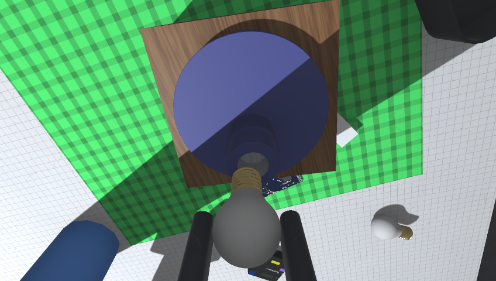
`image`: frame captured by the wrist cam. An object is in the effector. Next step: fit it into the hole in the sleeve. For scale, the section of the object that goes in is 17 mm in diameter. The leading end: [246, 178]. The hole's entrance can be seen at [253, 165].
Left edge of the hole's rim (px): [237, 166]
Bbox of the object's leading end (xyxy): [232, 167, 259, 188]
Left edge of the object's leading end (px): [233, 178]
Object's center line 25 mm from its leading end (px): [246, 211]
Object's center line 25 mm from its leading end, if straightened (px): [246, 208]
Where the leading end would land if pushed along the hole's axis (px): [246, 173]
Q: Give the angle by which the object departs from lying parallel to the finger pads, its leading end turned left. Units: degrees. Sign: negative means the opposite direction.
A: 0.0
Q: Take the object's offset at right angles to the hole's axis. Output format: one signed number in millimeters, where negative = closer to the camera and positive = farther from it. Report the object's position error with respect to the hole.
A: 5.1
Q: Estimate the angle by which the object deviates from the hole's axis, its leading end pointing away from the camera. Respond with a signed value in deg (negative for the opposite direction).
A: -4.4
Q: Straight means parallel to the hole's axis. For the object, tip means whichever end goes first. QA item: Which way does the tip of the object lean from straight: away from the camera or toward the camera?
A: The tip leans 4.4° toward the camera.
